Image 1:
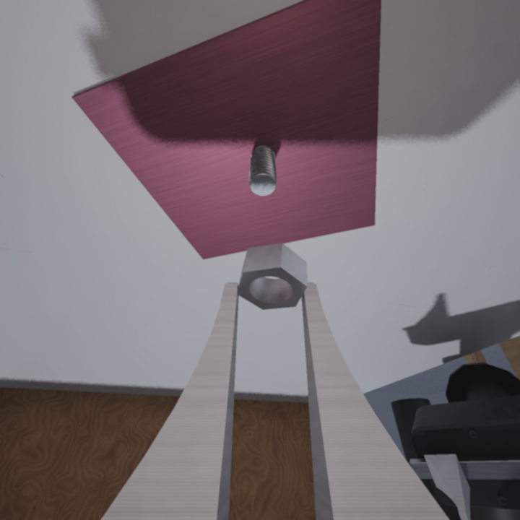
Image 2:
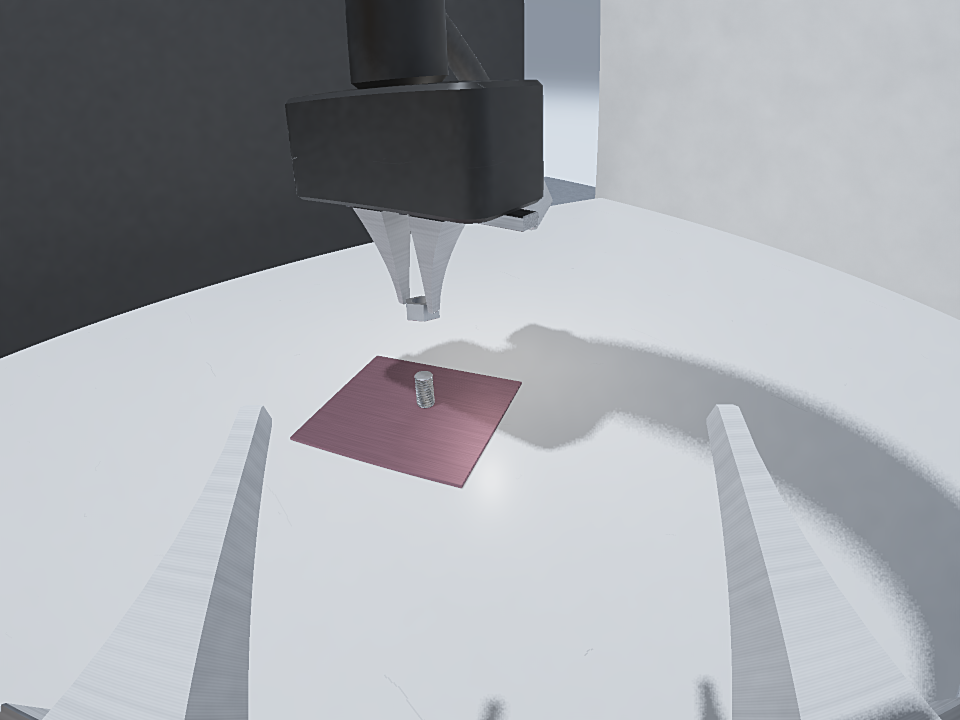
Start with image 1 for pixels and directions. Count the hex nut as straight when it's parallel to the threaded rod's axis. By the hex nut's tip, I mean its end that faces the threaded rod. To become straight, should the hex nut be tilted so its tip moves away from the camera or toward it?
It should be tilted so its tip moves toward the camera.

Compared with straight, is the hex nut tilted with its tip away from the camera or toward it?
It's tilted with its tip away from the camera.

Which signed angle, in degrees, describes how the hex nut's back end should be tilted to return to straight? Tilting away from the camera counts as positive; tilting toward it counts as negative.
+6°

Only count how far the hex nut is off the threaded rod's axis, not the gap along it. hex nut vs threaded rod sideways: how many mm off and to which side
2.9 mm, right

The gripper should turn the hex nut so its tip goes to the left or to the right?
So the tip goes to the left.
